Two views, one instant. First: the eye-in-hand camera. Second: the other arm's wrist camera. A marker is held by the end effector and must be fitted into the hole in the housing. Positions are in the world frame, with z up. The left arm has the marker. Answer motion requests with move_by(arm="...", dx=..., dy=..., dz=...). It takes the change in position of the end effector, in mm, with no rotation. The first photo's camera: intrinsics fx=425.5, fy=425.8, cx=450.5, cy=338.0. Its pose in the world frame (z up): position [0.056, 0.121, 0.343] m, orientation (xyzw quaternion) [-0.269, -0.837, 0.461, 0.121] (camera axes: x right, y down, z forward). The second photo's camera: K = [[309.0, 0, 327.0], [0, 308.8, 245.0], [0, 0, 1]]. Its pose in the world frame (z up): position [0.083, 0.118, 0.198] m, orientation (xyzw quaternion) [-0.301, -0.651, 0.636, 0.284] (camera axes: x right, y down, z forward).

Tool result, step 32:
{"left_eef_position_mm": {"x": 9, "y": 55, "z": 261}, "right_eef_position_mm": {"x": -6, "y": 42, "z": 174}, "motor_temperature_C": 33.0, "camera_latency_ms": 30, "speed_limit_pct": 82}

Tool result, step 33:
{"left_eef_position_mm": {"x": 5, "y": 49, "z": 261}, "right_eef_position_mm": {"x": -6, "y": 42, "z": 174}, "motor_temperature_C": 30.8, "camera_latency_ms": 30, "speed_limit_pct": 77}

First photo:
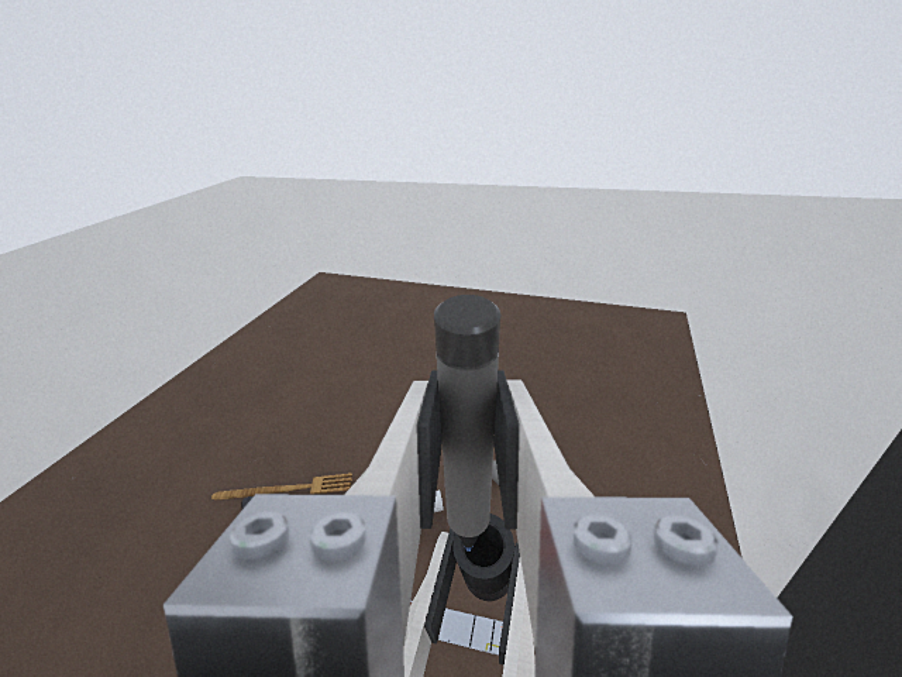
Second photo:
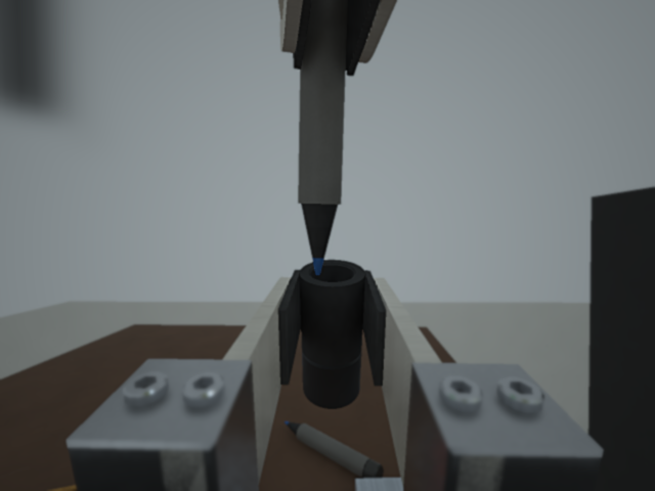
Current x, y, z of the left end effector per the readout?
{"x": 5, "y": 49, "z": 261}

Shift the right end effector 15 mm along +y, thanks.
move_by(arm="right", dx=0, dy=15, dz=0)

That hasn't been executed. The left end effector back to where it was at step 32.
move_by(arm="left", dx=4, dy=6, dz=0)

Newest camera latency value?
30 ms
